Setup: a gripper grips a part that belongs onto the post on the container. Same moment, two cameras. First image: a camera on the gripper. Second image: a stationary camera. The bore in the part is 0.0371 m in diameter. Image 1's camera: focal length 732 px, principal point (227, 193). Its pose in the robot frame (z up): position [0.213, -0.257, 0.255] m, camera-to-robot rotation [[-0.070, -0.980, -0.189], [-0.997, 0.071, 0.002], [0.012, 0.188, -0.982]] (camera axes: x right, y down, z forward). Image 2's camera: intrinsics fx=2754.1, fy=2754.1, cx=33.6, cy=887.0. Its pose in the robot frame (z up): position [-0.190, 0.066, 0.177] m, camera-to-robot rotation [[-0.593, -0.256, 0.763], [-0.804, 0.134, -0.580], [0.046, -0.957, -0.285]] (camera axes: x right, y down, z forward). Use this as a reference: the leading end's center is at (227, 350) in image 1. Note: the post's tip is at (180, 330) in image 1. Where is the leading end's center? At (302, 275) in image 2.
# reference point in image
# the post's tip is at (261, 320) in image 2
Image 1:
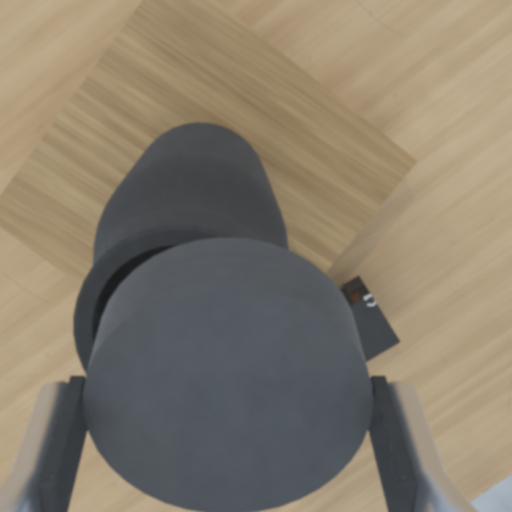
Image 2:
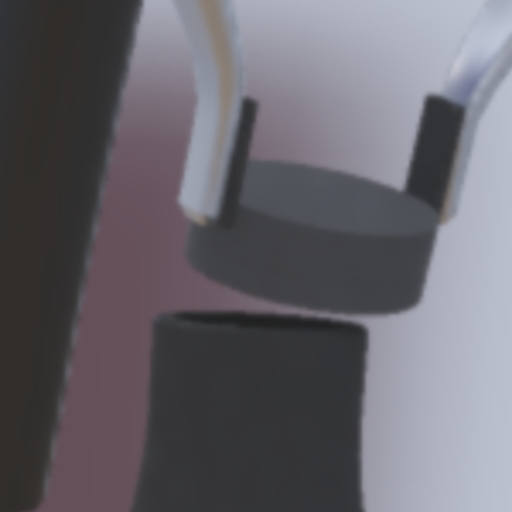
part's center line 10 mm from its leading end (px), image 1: (227, 392)
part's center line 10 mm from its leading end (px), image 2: (315, 217)
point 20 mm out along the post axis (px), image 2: (269, 198)
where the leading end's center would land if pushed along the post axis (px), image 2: (299, 320)
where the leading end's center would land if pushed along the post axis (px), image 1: (227, 332)
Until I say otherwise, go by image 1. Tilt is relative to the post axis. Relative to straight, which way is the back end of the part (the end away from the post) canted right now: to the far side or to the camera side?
Far side
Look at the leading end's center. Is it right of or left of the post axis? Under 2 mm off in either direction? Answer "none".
right
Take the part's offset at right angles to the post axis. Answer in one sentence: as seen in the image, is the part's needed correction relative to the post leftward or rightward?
Its needed correction is leftward.
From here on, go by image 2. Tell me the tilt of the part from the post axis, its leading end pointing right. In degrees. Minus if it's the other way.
-8
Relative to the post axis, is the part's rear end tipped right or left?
right
